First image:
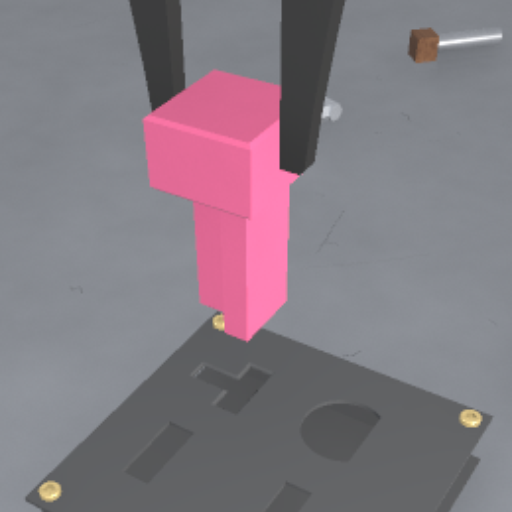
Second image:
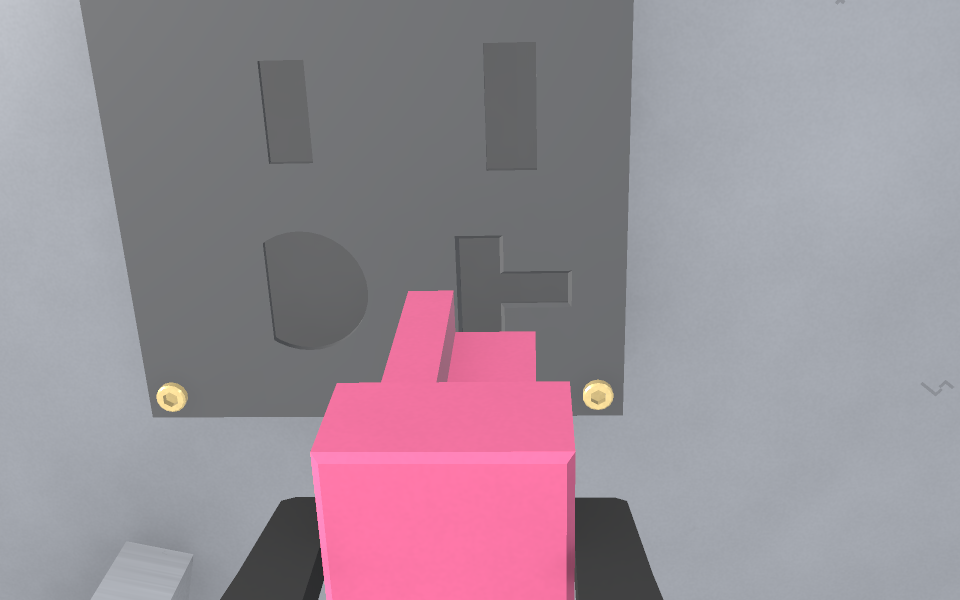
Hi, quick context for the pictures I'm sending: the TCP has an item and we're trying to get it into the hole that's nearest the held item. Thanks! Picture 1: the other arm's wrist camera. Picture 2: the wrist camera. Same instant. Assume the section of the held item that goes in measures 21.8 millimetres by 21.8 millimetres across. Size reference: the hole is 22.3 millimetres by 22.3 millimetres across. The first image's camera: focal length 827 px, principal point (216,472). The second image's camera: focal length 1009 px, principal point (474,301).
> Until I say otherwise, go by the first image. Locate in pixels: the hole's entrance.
(225,380)

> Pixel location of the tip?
(235,312)

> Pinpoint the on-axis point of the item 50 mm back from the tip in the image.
(231,153)

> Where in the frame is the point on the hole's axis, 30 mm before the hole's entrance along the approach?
(222,307)

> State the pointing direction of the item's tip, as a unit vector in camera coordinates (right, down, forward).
[0.04, 0.66, 0.75]

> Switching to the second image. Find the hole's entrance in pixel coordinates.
(514,289)

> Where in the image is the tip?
(473,345)

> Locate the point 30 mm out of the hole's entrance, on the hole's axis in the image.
(511,351)

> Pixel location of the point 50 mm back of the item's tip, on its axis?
(454,506)

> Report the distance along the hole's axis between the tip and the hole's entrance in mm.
32.6 mm

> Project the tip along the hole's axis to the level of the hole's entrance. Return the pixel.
(482,278)

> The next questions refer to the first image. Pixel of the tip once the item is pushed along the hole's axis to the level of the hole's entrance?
(238,392)

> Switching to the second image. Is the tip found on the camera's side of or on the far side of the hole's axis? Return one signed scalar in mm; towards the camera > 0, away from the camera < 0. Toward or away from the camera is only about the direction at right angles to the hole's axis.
2.0

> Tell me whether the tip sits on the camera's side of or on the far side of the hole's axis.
camera's side

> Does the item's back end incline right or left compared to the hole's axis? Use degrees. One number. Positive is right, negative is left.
0

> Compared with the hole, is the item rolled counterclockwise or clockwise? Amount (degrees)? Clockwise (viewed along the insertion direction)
0 degrees

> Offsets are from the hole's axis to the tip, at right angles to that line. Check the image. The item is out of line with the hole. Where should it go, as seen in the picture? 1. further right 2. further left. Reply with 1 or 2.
1

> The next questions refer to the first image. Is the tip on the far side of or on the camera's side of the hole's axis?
camera's side

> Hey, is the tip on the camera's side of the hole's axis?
yes
